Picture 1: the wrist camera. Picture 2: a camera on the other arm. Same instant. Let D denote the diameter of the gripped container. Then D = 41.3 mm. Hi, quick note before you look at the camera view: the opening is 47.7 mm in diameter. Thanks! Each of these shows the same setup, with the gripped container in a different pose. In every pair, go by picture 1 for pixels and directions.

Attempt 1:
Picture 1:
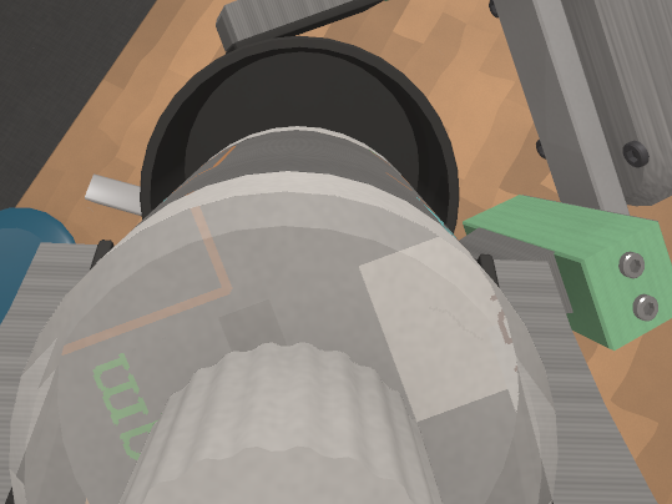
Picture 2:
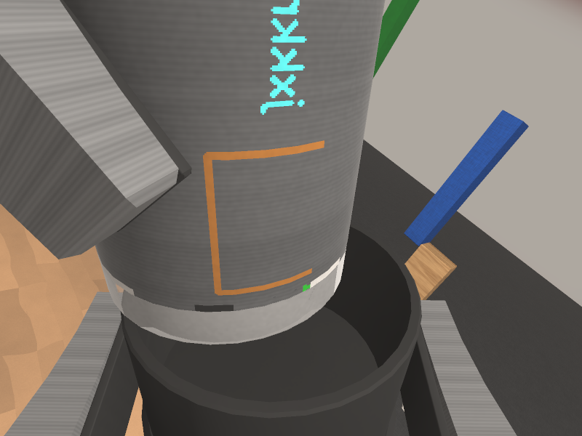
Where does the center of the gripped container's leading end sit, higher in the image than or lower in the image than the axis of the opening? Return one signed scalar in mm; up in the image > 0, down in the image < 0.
-9
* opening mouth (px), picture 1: (300, 197)

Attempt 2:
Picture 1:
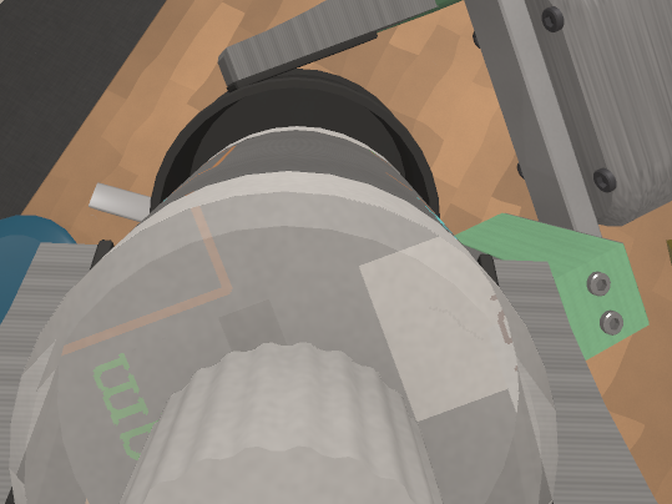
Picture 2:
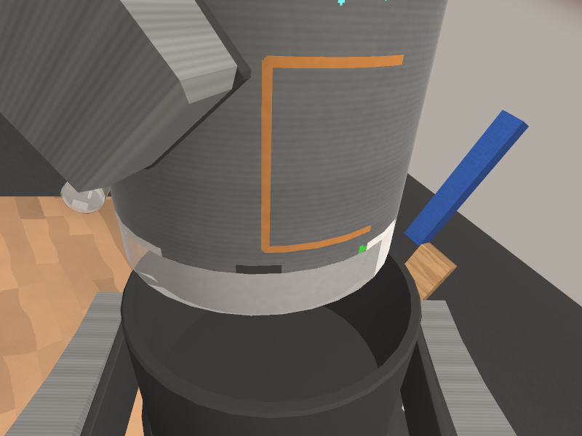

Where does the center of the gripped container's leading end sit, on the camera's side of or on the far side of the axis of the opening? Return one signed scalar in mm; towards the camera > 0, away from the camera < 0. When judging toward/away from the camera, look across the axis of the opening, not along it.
-2
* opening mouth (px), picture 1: (295, 224)

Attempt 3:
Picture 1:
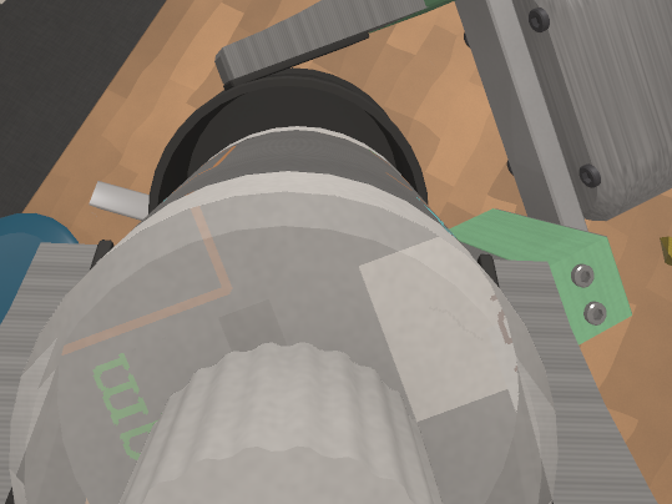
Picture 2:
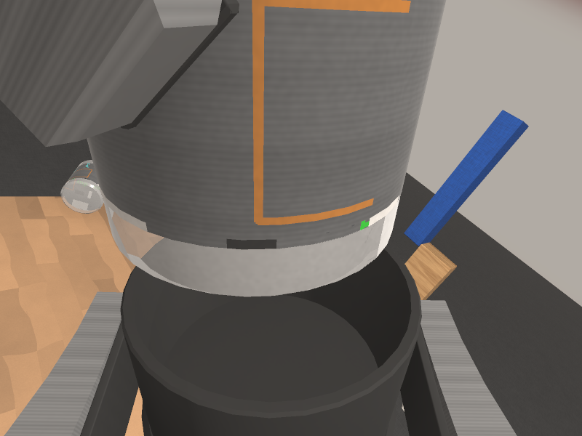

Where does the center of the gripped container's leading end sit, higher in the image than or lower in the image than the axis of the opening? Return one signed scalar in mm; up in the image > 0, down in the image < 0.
-3
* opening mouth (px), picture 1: (289, 217)

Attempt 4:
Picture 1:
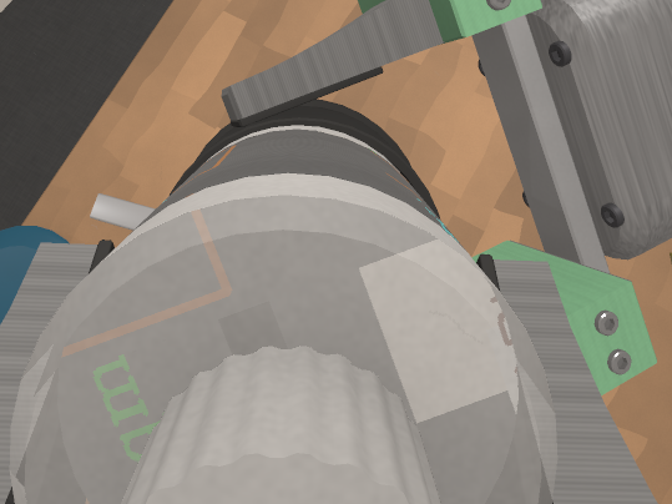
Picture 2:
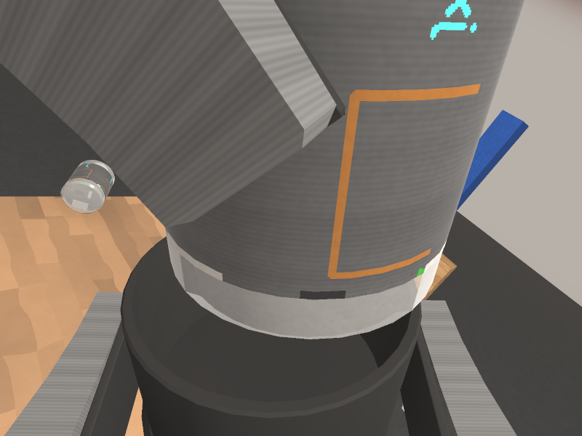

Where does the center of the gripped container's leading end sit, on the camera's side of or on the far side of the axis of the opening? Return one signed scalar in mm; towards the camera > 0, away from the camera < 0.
5
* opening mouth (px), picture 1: (300, 265)
